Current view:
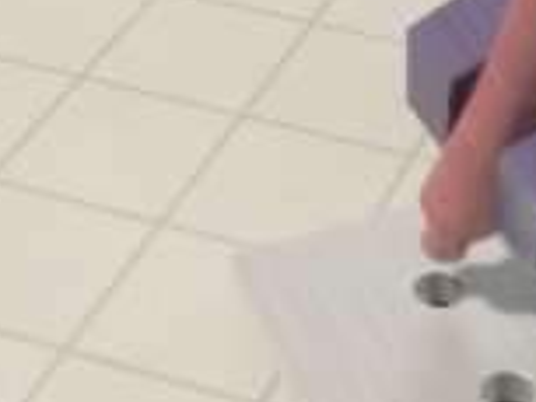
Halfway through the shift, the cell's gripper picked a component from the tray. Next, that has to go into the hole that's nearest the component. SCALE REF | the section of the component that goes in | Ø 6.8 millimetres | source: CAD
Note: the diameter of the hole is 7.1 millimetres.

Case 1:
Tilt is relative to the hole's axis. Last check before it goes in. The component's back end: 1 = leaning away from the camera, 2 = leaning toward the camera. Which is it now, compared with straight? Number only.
2
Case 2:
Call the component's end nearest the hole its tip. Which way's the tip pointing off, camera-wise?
Away from the camera.
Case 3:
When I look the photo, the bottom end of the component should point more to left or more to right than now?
right
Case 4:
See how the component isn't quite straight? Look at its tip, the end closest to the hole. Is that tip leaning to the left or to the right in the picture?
Left
